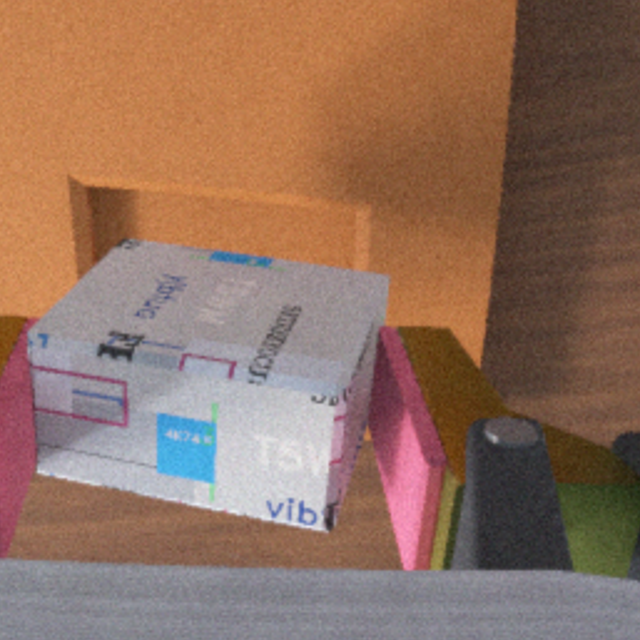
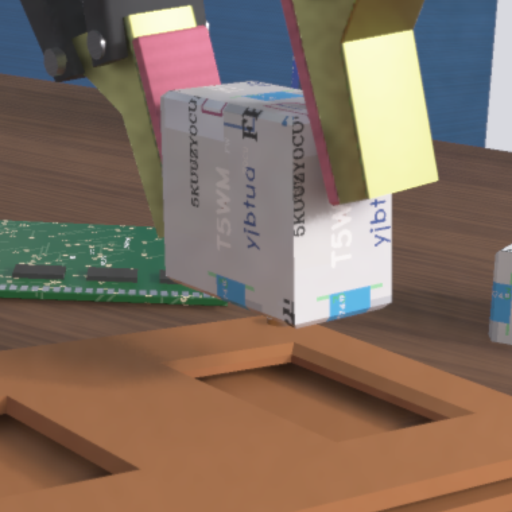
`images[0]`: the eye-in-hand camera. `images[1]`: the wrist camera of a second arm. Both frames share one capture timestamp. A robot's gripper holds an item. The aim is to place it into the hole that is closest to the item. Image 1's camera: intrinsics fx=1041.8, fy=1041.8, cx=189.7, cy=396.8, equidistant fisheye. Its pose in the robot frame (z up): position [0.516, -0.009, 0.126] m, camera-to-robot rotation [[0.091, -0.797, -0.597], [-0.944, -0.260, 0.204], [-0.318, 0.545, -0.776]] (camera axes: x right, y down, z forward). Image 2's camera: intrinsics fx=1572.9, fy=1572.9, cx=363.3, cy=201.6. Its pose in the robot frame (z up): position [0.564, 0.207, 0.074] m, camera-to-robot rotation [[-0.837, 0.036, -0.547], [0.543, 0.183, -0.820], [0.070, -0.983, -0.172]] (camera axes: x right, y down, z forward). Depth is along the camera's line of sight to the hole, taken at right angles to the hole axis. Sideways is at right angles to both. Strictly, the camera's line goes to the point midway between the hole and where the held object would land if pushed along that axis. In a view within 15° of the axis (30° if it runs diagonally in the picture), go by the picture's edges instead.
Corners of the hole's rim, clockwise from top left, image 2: [178, 364], [291, 346], [456, 411], [338, 435]
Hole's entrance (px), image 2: [313, 387]
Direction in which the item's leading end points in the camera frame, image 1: [0.31, -0.48, 0.82]
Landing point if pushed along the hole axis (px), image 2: [270, 373]
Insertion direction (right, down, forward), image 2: [-0.07, 0.98, 0.17]
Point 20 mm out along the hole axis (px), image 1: [165, 349]
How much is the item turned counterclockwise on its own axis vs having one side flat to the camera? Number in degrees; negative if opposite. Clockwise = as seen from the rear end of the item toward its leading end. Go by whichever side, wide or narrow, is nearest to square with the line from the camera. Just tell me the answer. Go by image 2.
36
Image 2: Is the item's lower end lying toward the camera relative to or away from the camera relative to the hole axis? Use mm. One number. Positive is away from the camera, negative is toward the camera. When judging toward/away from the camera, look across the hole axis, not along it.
5.8
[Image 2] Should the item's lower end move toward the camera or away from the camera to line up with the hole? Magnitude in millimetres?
5.8 mm toward
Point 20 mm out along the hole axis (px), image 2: [322, 252]
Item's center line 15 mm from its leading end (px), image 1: [217, 372]
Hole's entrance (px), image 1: [215, 274]
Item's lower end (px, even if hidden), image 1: [252, 316]
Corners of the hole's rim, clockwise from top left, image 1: [82, 188], [354, 216], [348, 361], [95, 325]
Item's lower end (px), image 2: [274, 294]
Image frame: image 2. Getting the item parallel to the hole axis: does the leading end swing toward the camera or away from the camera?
Toward
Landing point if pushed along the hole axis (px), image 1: [276, 273]
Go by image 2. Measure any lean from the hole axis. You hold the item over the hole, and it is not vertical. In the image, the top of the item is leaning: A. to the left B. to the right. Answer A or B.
A
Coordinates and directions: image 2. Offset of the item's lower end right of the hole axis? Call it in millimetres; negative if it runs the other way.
-6.4
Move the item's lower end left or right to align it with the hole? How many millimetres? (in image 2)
6.4 mm right
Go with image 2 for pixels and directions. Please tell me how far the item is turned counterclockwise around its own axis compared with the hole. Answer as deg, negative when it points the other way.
-2
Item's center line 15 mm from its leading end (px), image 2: [273, 195]
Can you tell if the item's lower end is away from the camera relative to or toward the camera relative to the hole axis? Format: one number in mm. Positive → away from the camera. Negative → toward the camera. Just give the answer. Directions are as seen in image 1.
-5.2
